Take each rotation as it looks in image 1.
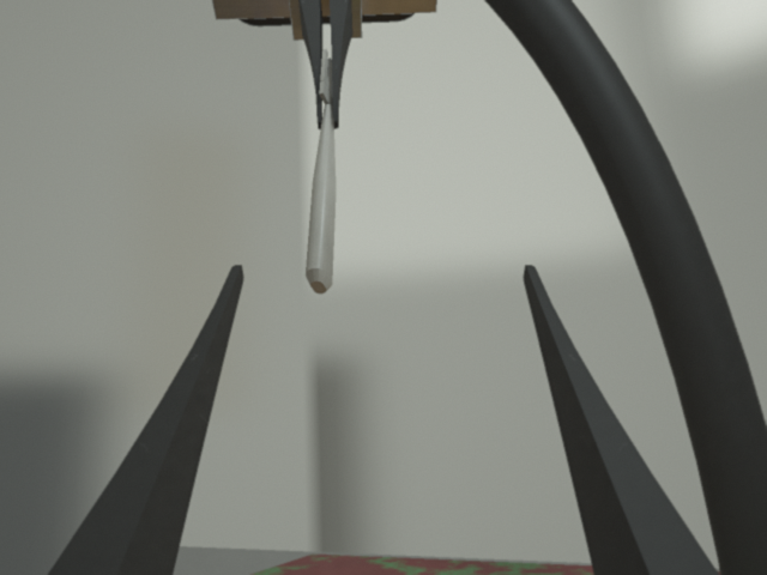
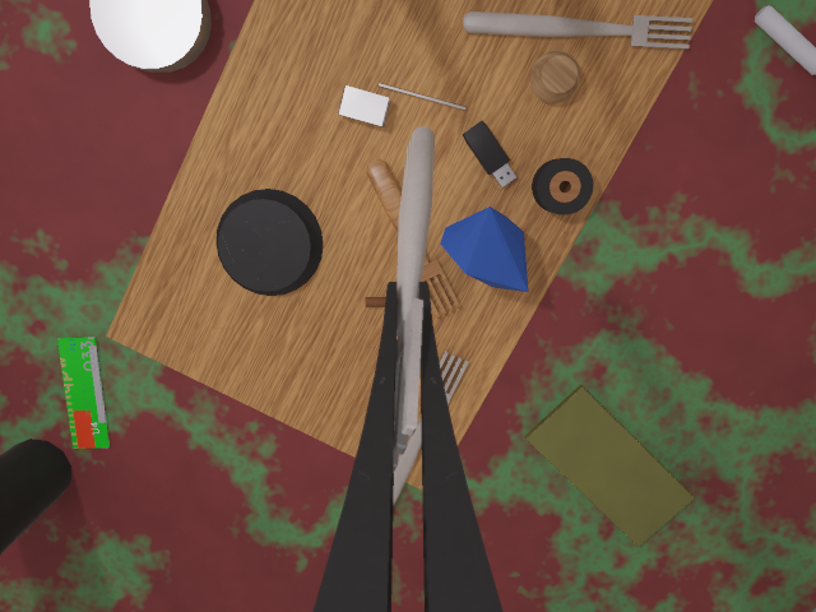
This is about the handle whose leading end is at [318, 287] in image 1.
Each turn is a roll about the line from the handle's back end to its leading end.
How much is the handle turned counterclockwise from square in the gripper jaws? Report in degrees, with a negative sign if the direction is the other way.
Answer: 18.7
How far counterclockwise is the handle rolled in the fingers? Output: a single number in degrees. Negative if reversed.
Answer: 18.7
